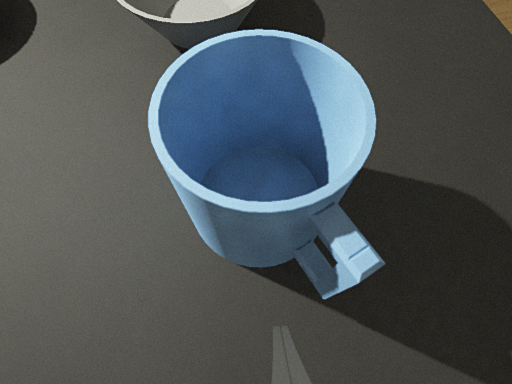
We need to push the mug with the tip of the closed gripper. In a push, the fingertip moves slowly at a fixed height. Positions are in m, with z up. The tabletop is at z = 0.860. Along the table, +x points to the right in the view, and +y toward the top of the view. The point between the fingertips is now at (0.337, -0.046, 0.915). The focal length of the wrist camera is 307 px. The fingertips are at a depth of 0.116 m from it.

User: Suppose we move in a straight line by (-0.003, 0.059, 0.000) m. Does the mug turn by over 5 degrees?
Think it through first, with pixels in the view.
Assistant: The push goes from (279, 336) to (269, 195).
In the view, it goes mostly up.
The center of mass is at (265, 181). Projected to the push's height, it's at (266, 165).
The push's line passes through the center of mass.
Pushing up, through the center of mass, slides it with almost no turn.
Answer: No.
